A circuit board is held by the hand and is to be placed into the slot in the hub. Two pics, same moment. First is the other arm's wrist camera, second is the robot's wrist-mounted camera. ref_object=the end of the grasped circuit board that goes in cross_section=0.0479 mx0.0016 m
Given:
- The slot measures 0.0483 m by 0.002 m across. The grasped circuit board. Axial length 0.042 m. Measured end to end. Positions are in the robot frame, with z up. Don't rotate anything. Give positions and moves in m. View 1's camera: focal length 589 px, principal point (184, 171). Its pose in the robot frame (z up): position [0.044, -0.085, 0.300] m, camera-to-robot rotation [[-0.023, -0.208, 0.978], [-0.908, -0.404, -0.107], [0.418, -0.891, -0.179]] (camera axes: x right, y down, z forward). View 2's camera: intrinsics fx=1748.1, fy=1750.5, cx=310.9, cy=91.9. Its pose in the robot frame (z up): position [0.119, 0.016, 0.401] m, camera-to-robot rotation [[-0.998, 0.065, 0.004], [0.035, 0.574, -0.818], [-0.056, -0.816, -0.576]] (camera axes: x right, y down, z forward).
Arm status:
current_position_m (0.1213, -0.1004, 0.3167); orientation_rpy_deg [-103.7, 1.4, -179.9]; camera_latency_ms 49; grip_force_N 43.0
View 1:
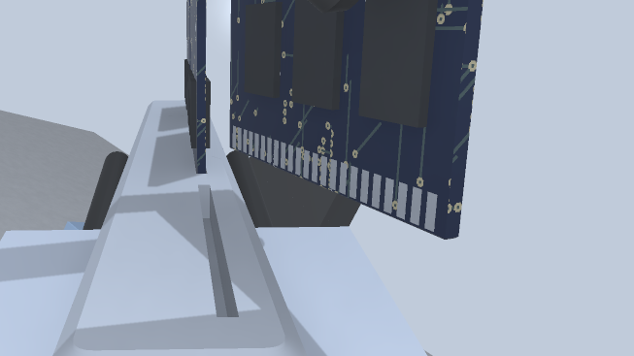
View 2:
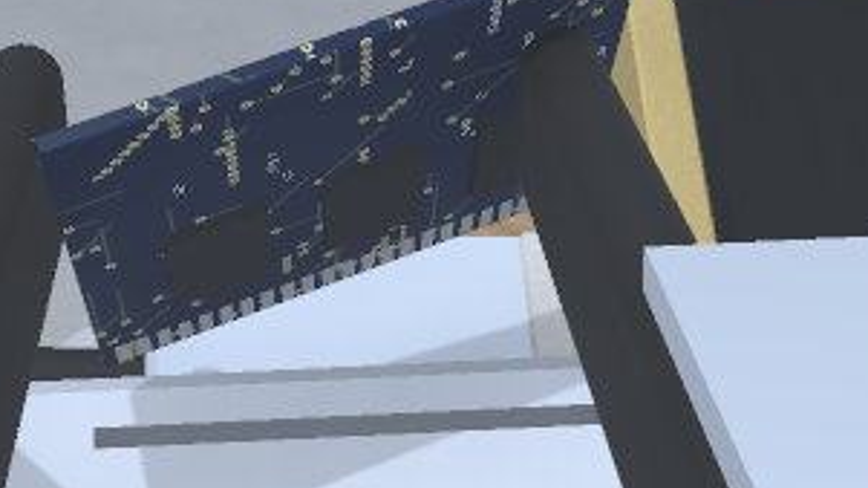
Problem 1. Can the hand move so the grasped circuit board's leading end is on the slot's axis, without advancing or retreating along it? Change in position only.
(0.0002, 0.0116, -0.0054)
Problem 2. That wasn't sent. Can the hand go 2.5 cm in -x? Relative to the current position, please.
(-0.0250, 0.0000, 0.0000)
